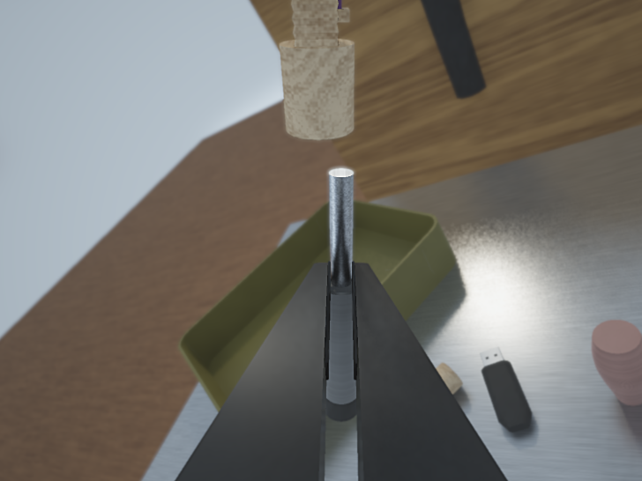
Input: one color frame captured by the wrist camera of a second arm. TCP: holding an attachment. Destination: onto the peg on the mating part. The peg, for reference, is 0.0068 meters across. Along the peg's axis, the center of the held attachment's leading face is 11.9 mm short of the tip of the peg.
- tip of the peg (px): [341, 172]
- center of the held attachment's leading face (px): [320, 129]
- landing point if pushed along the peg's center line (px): [321, 173]
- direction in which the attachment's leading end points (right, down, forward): [0.01, 0.84, 0.55]
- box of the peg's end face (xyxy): [328, 168, 353, 177]
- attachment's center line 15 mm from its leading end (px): [317, 66]
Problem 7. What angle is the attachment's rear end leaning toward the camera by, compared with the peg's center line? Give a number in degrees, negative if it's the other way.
+3
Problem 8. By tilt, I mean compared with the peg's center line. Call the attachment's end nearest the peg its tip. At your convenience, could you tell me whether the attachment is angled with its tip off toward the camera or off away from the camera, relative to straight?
Away
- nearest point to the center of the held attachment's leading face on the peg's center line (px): [341, 128]
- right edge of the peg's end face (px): [353, 172]
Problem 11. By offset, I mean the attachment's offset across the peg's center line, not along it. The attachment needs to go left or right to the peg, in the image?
Right
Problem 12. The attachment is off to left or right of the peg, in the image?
Left
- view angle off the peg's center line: 70°
